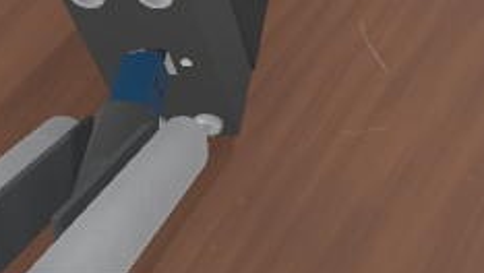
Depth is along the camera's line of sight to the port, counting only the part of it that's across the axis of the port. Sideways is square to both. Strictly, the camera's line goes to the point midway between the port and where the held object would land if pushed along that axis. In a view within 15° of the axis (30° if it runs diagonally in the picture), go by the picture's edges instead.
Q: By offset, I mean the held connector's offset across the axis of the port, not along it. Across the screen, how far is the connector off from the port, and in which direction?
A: 1 mm to the left

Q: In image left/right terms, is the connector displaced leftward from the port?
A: Yes
